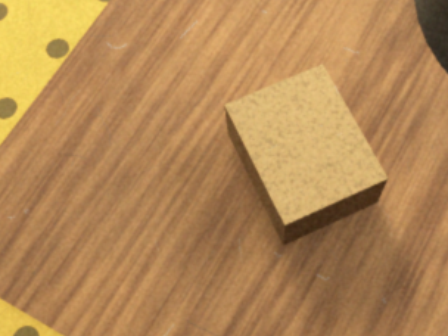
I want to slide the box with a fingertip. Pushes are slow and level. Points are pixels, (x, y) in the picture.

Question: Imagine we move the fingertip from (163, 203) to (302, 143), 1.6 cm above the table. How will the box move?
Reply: It slides, and turns clockwise by about 20° (seen from above).
